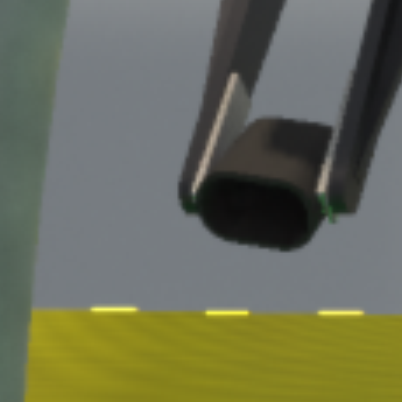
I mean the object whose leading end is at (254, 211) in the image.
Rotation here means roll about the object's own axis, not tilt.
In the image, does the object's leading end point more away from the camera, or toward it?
Toward
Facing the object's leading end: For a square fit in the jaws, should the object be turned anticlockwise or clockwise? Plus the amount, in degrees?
Anticlockwise, 10°
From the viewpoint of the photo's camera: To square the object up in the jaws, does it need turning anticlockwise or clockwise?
Anticlockwise
